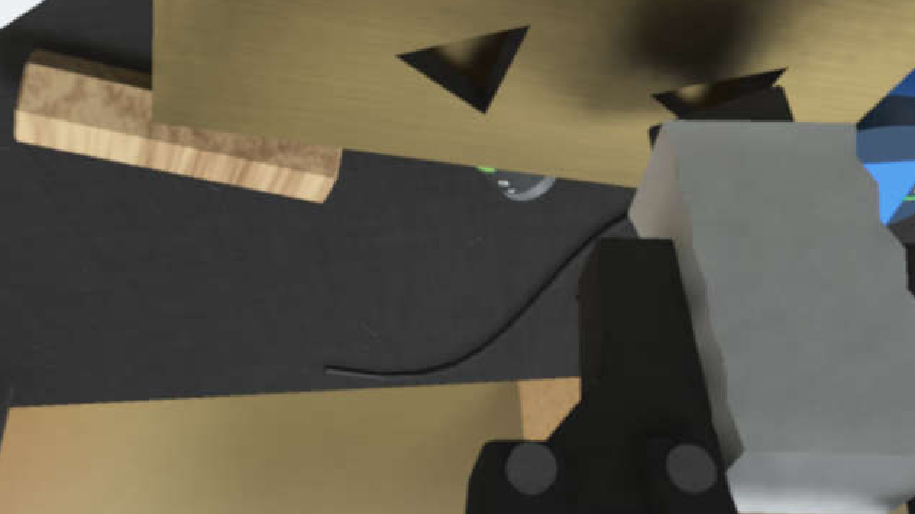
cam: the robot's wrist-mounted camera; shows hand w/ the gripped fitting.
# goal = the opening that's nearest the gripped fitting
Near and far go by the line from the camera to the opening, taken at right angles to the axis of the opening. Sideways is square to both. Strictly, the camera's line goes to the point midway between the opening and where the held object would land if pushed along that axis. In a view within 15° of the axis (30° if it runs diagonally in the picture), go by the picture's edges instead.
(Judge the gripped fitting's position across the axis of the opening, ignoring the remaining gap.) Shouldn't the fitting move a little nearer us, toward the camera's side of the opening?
No
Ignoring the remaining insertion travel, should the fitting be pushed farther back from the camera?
Yes.
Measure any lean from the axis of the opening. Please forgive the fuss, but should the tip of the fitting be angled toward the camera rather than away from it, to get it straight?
Yes
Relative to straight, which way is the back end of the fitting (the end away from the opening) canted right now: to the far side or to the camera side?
Camera side
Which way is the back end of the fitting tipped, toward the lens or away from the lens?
Toward the lens
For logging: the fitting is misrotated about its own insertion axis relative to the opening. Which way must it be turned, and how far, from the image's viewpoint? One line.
clockwise 13 degrees
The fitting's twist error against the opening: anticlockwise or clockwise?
The twist error is anticlockwise.
